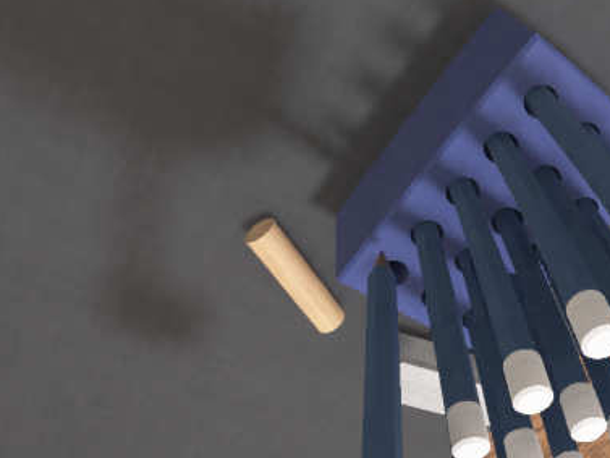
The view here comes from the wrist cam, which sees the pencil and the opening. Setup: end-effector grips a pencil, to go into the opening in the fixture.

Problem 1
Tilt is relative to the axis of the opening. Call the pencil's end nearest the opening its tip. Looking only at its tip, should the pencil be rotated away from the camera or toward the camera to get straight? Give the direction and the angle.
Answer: Toward the camera, 6°

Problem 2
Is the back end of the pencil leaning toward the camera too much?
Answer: Yes

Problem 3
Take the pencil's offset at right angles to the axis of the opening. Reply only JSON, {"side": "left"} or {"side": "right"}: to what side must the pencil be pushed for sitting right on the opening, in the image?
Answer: {"side": "right"}

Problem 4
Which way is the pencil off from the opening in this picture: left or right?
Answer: left

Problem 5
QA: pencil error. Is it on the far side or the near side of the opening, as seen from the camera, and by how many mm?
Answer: Near side, 14.1 mm

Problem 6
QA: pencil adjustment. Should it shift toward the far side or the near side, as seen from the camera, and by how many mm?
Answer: Far side, 14.1 mm

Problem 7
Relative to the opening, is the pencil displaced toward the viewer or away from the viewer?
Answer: Toward the viewer

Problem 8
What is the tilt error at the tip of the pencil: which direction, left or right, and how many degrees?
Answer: Right, 3°
